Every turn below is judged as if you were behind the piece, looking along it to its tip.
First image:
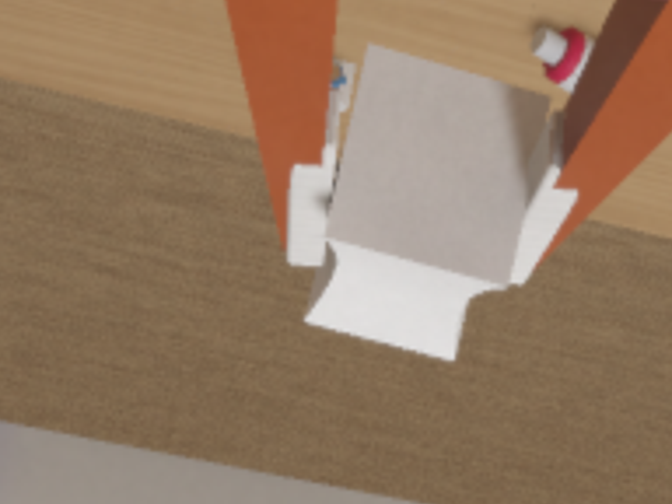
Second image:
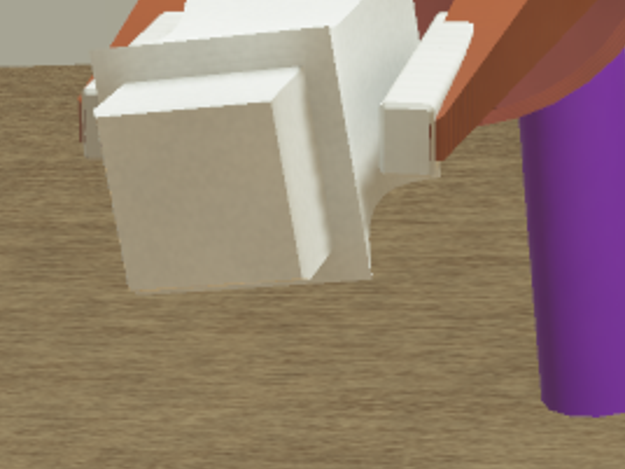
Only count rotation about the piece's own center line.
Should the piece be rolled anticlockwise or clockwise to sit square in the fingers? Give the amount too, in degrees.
anticlockwise, 9 degrees
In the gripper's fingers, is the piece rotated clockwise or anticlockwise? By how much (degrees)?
clockwise, 9 degrees
